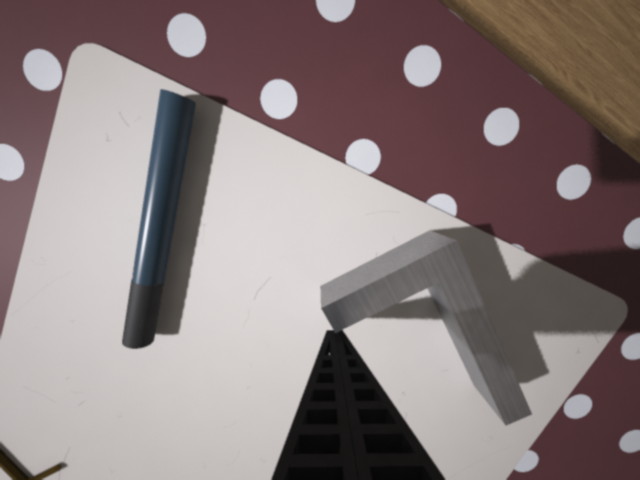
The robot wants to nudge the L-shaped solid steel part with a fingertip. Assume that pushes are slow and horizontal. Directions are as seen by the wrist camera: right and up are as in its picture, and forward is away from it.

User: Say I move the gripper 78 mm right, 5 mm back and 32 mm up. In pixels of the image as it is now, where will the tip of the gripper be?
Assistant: (482, 279)

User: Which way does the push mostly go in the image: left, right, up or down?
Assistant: right

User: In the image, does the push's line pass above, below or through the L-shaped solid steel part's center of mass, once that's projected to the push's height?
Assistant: Above it

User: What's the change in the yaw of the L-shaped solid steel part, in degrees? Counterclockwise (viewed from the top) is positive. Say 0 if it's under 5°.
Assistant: -23
